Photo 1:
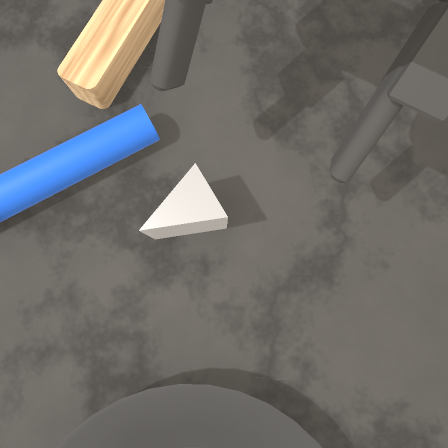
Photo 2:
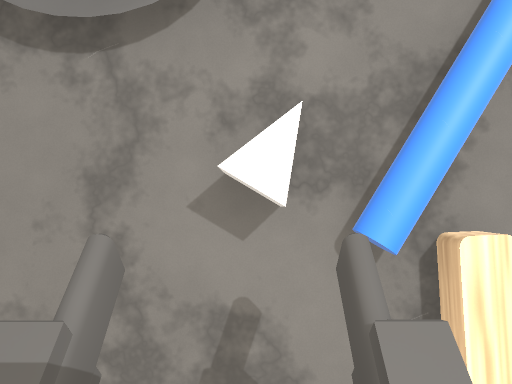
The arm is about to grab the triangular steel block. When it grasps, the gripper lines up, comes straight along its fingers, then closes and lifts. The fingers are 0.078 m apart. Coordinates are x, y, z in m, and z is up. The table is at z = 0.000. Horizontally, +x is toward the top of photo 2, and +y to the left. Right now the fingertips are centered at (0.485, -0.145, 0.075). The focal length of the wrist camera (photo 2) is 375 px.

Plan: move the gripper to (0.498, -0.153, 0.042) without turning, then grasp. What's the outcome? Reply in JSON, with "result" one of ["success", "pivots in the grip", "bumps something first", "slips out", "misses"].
{"result": "misses"}

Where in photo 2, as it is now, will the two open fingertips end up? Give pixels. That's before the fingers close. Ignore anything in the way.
(166, 214) and (340, 213)
